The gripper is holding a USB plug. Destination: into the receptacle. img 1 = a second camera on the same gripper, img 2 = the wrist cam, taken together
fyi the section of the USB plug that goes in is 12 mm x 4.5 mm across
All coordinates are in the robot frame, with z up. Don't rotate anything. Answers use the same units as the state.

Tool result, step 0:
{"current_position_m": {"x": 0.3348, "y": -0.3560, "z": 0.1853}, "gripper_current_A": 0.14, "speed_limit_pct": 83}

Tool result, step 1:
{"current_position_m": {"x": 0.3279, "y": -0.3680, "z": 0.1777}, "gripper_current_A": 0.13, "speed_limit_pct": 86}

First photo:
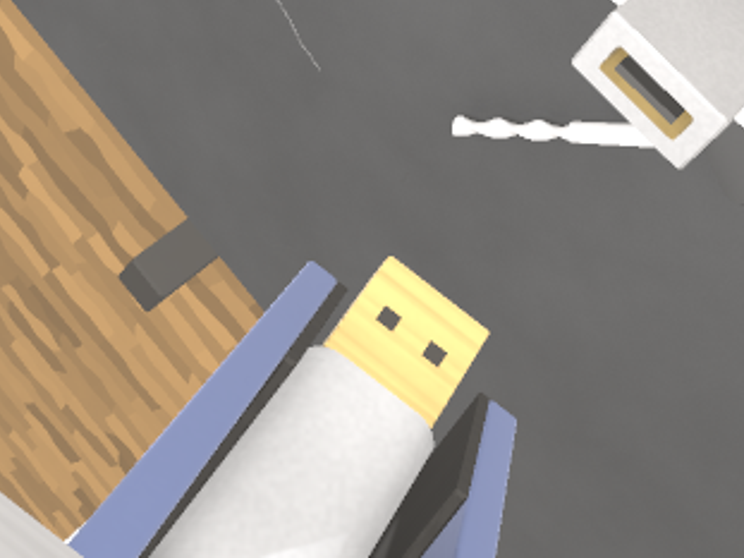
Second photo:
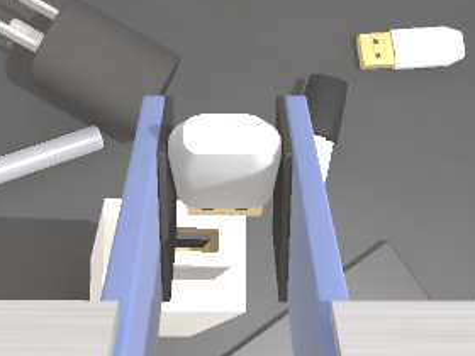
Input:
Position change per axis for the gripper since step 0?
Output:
{"x": -0.0069, "y": -0.0120, "z": -0.0076}
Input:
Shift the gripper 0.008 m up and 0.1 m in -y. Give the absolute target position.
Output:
{"x": 0.3279, "y": -0.4680, "z": 0.1857}
